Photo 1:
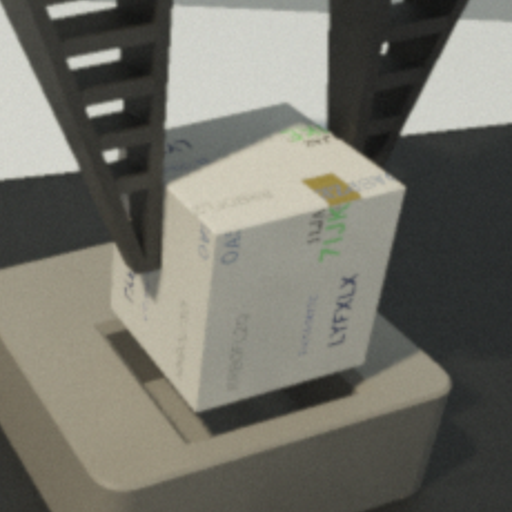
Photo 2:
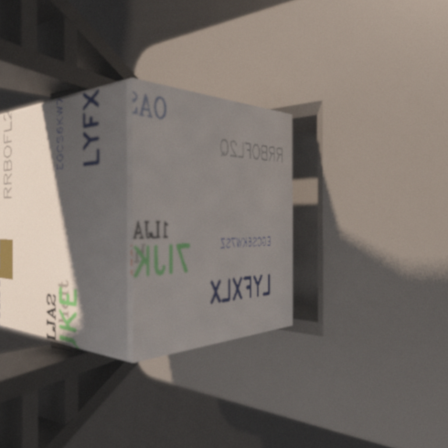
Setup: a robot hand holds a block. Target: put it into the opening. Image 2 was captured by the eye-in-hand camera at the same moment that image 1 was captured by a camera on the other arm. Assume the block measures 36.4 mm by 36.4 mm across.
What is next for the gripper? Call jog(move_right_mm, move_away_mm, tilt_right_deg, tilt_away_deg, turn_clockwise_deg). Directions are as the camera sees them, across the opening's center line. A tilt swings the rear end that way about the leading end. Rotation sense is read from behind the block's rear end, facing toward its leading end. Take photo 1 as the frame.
jog(-0.3, 0.0, 0, 0, 0)

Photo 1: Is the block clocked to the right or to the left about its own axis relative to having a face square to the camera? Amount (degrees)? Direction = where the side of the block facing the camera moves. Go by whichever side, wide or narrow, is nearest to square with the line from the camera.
35 deg right

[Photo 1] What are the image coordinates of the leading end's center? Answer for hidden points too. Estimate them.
(231, 336)

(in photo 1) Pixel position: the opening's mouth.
(227, 355)

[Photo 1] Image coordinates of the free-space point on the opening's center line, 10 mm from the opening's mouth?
(232, 315)

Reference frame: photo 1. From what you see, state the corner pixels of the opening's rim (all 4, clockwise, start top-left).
(105, 327), (259, 286), (361, 385), (190, 436)

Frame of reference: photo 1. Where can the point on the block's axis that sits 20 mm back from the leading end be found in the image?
(242, 253)

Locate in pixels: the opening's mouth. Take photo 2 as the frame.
(225, 218)

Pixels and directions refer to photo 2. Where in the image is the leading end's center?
(209, 220)

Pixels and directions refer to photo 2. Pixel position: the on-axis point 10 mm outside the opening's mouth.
(193, 218)

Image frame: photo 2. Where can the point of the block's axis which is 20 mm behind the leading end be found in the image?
(137, 220)

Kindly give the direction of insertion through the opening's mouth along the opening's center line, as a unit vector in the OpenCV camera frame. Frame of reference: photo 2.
[0.75, 0.00, 0.66]

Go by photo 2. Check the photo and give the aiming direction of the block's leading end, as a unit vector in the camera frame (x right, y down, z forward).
[0.75, 0.00, 0.66]

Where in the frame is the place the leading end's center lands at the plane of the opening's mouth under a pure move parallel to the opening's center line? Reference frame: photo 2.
(224, 220)

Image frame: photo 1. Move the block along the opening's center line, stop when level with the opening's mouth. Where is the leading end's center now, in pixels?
(229, 355)
